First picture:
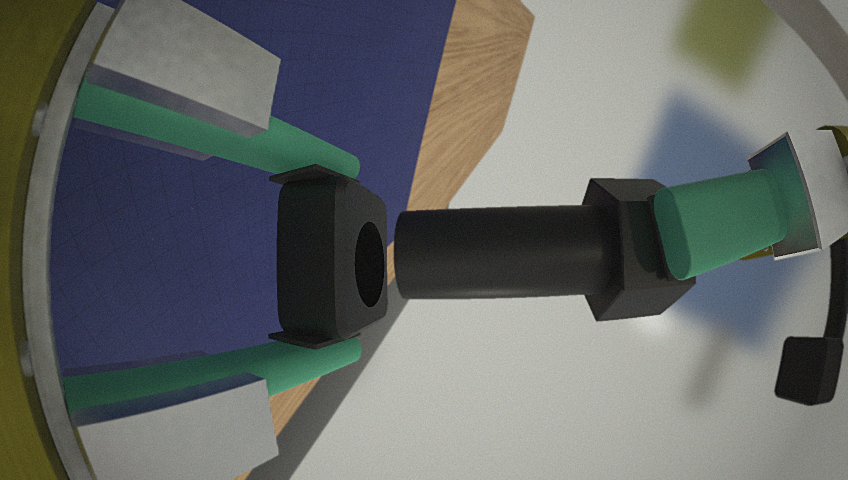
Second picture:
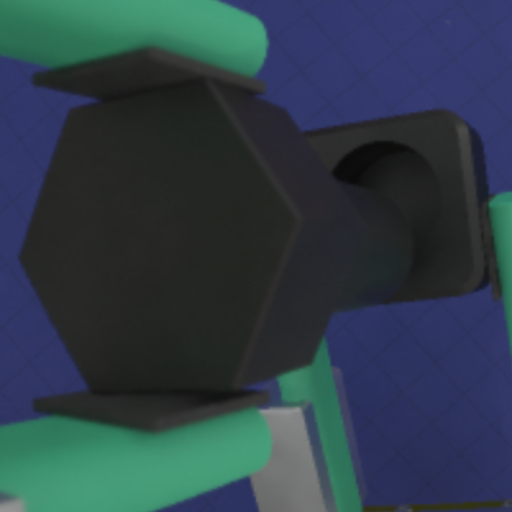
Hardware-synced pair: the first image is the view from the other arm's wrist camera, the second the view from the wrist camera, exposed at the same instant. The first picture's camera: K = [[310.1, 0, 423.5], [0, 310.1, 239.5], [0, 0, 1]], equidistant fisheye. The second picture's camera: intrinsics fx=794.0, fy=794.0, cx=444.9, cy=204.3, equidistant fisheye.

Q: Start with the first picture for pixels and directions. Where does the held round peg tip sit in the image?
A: [405, 255]

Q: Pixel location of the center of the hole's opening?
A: [371, 264]

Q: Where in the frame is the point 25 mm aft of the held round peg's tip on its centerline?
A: [488, 253]

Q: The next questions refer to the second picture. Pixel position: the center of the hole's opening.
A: [381, 202]

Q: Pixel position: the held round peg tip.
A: [355, 248]

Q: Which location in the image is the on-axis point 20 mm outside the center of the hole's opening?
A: [354, 196]

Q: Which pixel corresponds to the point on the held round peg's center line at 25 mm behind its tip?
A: [313, 246]

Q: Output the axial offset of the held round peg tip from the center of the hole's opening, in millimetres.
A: 15

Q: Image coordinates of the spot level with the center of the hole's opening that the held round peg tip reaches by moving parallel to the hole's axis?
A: [375, 248]

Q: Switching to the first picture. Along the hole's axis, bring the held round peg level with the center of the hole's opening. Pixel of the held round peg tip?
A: [359, 255]

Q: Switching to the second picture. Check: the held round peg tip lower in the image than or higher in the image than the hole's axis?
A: lower

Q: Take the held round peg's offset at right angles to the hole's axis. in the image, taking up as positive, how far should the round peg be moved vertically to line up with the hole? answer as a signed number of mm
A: +11 mm
